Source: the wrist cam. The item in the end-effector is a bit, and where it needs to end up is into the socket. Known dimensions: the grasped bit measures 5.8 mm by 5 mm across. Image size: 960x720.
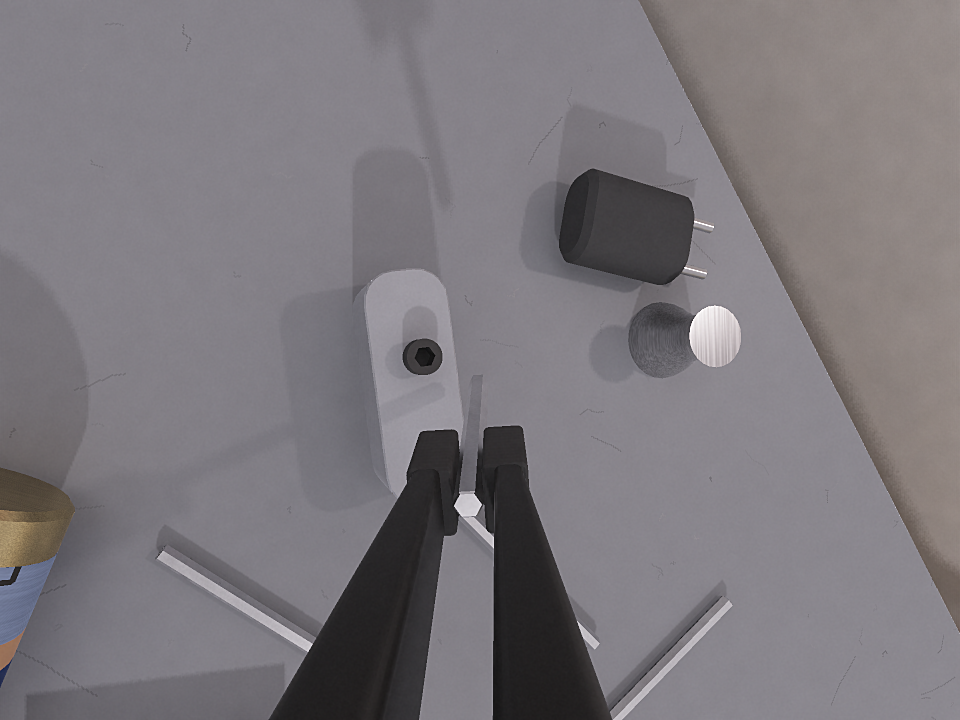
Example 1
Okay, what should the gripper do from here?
Swing the bit's rear end 18° to the right and 14° toward the top of the picture, pivoting on its tip. Shift the bit 15.4 mm to the left and 7.8 mm toward the top of the picture. Then push it straight in.
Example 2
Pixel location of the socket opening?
[425, 356]
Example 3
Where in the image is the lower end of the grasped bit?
[478, 382]
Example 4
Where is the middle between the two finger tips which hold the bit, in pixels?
[472, 457]
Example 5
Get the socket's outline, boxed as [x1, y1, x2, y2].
[415, 347, 434, 366]
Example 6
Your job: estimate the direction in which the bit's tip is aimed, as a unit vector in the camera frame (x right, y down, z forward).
[0.02, -0.24, 0.97]
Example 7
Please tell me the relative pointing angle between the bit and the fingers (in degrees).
0
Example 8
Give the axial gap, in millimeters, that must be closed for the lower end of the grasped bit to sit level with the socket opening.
Unclear from nearly end-on: about 0 to 13 mm. A side view would settle it.
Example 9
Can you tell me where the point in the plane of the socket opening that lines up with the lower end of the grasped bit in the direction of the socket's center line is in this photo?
[473, 382]
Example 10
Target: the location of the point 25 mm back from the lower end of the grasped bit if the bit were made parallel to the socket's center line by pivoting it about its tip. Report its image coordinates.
[507, 385]
